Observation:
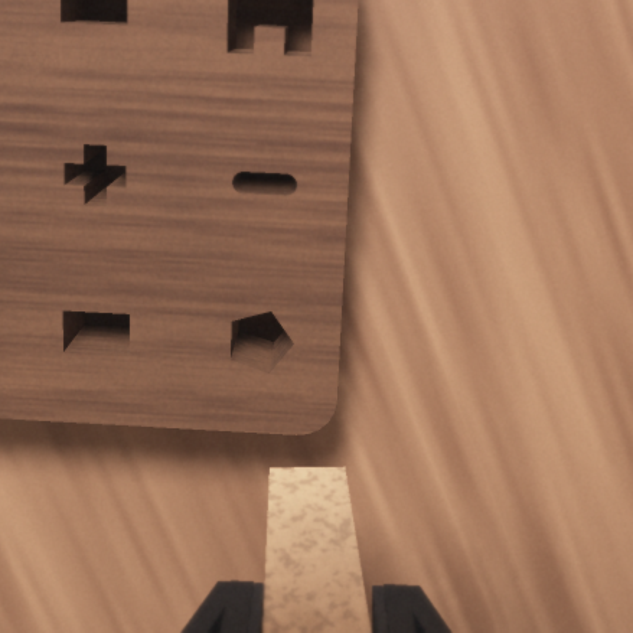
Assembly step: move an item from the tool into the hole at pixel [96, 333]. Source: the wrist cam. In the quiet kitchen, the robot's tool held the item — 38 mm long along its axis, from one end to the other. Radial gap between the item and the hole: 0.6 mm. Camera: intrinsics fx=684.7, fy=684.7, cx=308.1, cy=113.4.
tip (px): (307, 489)
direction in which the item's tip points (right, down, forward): [-0.03, -0.04, 1.00]
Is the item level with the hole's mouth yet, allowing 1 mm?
no
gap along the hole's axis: 24 mm
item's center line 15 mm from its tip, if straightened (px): (303, 588)
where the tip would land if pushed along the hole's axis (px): (311, 386)
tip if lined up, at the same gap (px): (33, 422)
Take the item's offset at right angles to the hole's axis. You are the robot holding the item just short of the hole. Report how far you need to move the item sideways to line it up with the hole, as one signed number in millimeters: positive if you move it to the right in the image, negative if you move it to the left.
-36 mm
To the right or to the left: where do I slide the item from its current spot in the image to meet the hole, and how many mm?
To the left, 36 mm
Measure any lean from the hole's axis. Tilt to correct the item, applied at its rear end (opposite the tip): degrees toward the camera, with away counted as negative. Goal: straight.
-8°
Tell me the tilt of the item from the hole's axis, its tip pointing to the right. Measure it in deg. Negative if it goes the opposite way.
-1
